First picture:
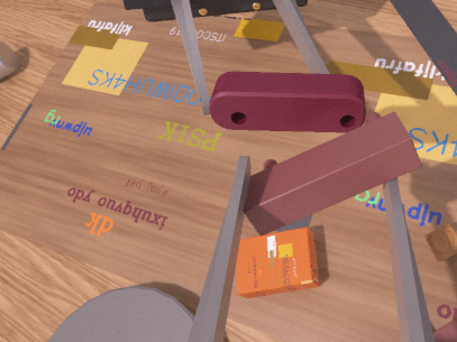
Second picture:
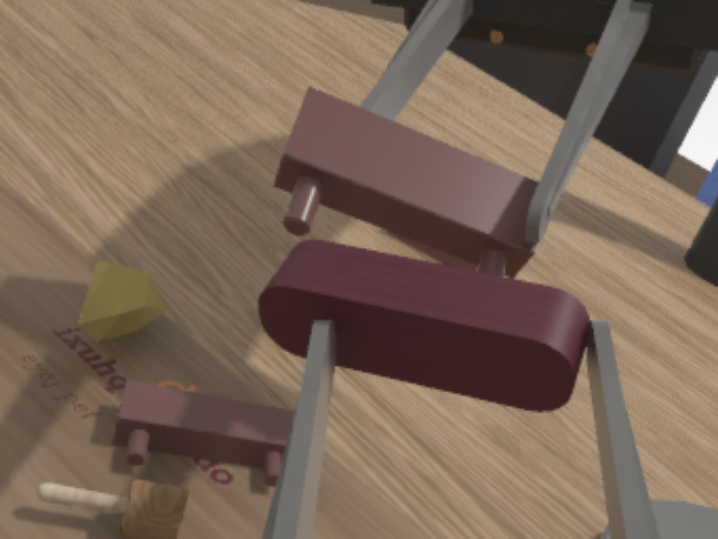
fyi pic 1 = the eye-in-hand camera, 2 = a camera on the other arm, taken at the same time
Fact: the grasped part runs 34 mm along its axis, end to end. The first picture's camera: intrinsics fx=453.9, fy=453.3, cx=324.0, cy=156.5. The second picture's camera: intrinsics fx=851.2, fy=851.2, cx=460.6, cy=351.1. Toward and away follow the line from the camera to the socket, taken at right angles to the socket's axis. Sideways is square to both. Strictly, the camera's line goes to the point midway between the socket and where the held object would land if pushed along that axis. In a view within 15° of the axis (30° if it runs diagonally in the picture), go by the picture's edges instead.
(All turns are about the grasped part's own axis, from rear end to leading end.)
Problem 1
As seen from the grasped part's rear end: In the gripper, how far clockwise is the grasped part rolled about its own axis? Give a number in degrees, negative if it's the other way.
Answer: -26
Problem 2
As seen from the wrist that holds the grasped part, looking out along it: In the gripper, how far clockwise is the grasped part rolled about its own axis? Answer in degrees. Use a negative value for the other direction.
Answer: -26
